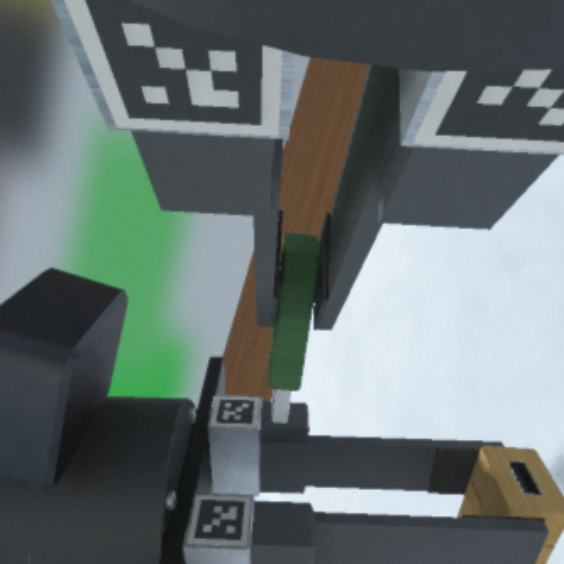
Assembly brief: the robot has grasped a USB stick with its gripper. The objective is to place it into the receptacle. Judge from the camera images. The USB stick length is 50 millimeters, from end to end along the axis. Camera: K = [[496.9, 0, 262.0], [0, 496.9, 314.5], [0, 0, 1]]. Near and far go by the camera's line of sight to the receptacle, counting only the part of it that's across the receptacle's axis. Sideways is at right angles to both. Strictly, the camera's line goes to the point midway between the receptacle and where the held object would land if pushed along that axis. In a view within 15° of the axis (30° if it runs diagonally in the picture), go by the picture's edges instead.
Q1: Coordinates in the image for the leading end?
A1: (279, 410)
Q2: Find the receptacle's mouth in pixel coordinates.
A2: (524, 477)
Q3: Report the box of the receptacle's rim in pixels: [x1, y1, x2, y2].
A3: [507, 461, 541, 494]
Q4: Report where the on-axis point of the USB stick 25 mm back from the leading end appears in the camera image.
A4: (289, 333)
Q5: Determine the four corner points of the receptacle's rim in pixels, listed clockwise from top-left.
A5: (507, 461), (523, 462), (541, 494), (524, 493)
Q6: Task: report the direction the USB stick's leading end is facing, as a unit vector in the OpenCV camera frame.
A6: [-0.10, 0.91, 0.41]
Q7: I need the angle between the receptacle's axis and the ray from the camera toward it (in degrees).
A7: 50
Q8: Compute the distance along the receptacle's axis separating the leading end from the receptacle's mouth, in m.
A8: 0.017
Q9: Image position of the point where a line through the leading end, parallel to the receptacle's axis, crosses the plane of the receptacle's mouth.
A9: (275, 452)
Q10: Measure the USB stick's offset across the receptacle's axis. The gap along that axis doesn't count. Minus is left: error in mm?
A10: -70 mm
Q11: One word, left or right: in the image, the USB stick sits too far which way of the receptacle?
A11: left
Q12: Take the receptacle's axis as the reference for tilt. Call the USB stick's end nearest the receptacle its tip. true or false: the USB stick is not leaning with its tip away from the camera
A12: true
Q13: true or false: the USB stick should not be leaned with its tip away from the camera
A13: false
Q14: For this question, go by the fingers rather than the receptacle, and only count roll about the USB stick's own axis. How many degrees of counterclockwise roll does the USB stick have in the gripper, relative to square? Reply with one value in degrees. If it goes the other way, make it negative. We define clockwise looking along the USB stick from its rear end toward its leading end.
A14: 0
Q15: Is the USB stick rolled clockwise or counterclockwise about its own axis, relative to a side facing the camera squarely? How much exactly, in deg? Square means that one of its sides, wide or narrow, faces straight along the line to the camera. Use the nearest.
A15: 4° counterclockwise
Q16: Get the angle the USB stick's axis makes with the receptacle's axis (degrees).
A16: 6
